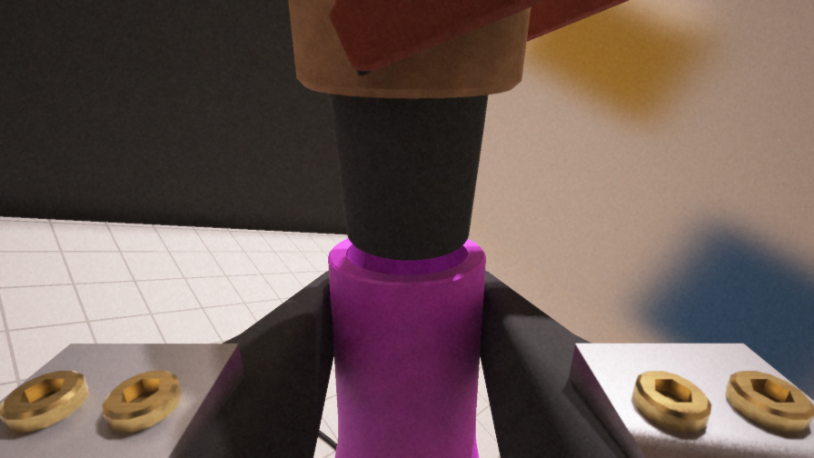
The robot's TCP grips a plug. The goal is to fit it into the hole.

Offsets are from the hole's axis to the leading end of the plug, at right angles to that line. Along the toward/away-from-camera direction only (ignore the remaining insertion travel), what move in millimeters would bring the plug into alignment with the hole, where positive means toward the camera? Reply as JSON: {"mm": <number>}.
{"mm": -5.6}

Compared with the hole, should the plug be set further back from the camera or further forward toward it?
Further back

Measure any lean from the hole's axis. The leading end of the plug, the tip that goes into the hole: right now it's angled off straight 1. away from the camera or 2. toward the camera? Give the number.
1

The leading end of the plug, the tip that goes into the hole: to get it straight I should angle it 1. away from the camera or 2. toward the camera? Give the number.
2
